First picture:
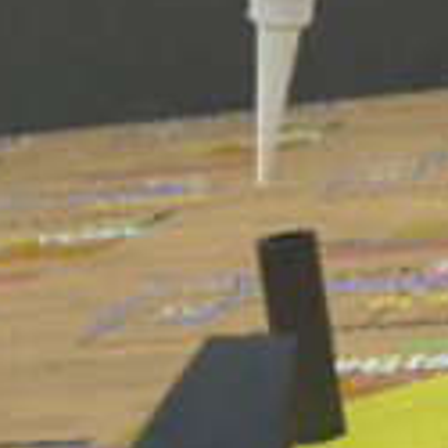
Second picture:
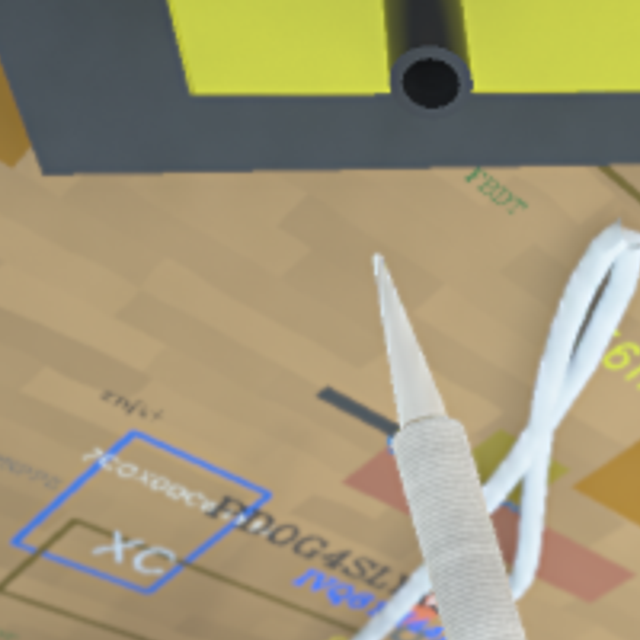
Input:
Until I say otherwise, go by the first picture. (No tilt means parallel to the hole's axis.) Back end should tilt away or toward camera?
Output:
away
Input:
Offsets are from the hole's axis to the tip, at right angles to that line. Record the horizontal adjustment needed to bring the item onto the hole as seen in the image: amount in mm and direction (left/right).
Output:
2.1 mm right
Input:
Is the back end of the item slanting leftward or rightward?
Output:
It slants rightward.
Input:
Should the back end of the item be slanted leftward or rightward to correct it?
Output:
It should be slanted leftward.
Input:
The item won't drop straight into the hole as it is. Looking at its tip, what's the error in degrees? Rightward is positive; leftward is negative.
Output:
-14°
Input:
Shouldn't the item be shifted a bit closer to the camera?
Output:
No
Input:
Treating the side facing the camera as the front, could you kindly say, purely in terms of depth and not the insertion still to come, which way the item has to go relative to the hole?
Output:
Toward the back
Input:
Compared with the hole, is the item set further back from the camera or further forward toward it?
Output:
Further forward
